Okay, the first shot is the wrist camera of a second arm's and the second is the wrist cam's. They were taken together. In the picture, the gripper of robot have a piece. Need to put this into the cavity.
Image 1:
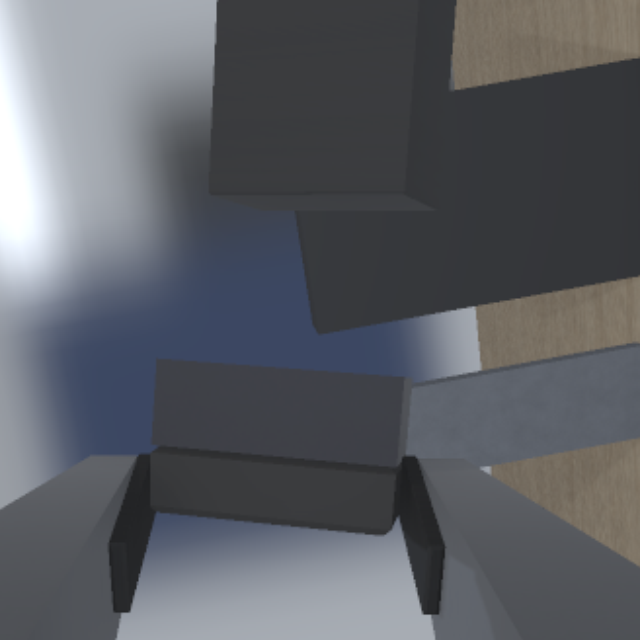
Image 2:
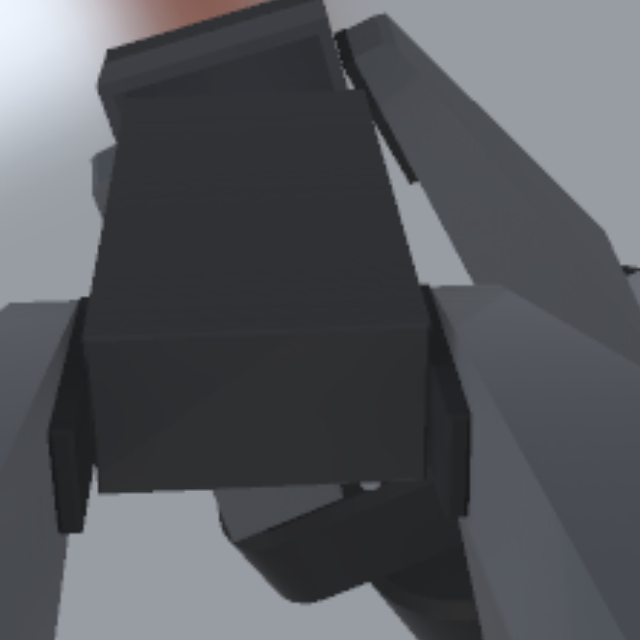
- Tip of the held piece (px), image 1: (324, 202)
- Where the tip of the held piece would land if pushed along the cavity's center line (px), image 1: (311, 370)
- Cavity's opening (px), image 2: (232, 120)
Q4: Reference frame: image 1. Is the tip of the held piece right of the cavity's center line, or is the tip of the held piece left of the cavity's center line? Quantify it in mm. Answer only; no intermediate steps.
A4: 3.4 mm right
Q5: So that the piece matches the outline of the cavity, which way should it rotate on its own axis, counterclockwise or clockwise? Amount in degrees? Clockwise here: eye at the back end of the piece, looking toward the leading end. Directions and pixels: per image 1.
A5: 15° counterclockwise
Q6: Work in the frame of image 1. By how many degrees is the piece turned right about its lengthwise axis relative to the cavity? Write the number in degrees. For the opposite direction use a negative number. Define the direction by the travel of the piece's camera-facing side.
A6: -15
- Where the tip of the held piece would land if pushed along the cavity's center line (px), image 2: (245, 98)
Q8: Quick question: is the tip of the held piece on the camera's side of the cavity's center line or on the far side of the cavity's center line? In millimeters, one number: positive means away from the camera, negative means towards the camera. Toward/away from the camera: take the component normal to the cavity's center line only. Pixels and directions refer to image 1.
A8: 2.3
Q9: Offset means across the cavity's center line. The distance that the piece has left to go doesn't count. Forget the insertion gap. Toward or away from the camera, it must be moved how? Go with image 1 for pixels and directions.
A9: Toward the camera
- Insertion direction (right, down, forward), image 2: [-0.03, -0.41, 0.91]
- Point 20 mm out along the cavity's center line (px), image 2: (233, 161)
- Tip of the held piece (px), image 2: (247, 154)
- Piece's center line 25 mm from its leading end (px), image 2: (250, 227)
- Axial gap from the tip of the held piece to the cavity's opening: 27.0 mm
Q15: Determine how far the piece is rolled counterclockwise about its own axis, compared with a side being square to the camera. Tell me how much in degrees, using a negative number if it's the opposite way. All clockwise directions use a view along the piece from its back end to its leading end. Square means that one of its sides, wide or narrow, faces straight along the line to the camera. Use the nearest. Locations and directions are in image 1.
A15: -24
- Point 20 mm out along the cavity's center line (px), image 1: (300, 243)
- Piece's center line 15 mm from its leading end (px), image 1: (330, 106)
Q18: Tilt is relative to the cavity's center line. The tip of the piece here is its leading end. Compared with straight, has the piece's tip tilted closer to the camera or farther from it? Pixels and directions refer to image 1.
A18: Farther from the camera.
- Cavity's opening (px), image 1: (291, 368)
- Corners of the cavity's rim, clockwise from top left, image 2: (113, 95), (318, 34), (350, 144), (151, 202)
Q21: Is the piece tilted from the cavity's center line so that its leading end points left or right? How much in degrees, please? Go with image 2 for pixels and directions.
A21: 0°
